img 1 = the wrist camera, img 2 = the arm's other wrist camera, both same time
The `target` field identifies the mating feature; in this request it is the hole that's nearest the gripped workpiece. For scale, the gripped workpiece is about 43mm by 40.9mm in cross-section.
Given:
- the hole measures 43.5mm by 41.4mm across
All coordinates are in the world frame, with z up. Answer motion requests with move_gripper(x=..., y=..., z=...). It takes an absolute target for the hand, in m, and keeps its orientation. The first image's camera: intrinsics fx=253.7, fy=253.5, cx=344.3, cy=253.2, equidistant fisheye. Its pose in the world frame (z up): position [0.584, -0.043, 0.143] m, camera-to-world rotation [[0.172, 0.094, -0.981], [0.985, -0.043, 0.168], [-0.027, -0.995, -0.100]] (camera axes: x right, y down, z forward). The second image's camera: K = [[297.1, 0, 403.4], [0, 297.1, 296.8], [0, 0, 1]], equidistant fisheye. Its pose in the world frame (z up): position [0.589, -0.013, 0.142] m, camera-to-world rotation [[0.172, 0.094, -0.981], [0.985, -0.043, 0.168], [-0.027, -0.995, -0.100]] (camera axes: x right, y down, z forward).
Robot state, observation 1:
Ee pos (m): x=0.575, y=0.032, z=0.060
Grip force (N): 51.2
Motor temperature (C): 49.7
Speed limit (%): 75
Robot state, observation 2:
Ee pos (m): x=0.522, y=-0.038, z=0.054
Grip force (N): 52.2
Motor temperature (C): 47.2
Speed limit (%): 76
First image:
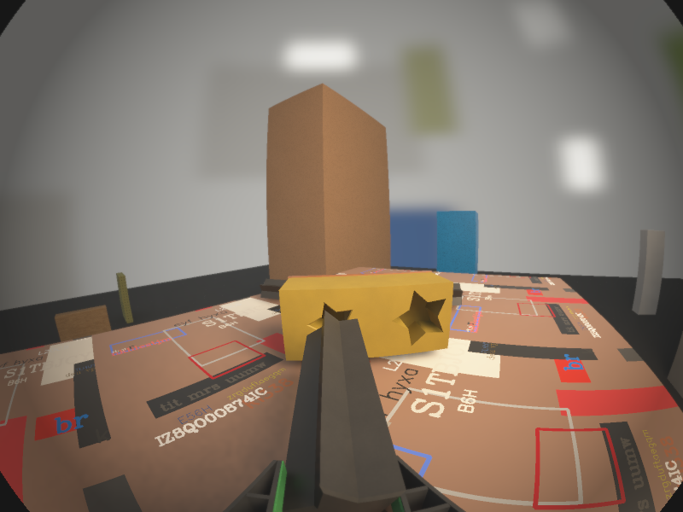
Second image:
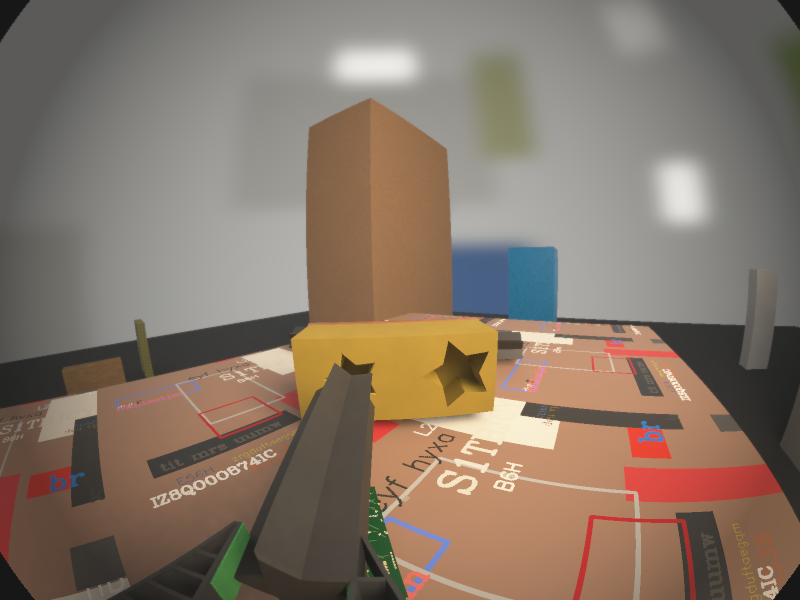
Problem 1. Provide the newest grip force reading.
52.2 N

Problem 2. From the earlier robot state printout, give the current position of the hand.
x=0.522, y=-0.038, z=0.054

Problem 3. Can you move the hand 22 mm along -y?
move_gripper(x=0.522, y=-0.060, z=0.054)

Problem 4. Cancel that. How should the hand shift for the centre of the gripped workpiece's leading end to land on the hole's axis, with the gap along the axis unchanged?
move_gripper(x=0.522, y=-0.040, z=0.046)
